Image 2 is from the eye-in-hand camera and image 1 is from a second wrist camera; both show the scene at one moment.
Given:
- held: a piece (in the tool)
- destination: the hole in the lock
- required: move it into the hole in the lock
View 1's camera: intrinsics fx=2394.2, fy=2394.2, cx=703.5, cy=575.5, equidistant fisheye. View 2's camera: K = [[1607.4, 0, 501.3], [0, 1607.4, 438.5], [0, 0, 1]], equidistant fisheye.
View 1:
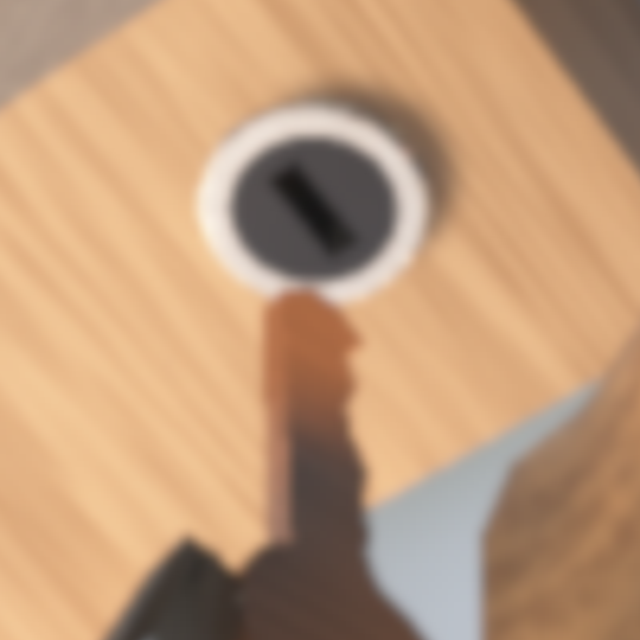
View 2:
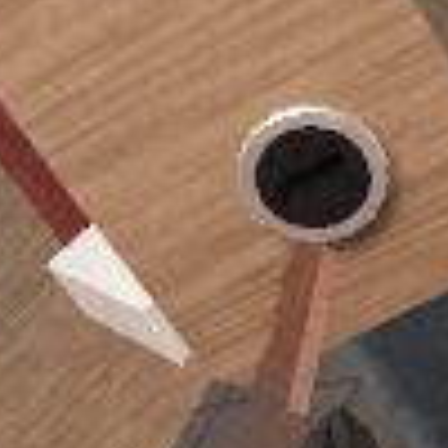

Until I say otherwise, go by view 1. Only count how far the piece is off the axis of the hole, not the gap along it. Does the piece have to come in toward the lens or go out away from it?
out

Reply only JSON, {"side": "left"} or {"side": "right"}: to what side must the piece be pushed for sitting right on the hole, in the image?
{"side": "left"}

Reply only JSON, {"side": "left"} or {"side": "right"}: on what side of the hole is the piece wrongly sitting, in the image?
{"side": "right"}

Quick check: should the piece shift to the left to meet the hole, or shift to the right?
It should shift to the left.

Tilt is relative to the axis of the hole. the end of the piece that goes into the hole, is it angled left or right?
left

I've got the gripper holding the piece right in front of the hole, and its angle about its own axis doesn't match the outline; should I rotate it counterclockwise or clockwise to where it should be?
Rotate it 14° clockwise.

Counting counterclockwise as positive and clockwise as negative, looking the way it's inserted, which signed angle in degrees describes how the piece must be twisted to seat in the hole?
-14°

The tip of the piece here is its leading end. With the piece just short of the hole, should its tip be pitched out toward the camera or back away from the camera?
Back away from the camera

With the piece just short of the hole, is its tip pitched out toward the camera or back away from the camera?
Out toward the camera

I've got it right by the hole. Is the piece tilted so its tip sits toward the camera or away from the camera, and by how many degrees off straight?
Tip toward the camera, 4°
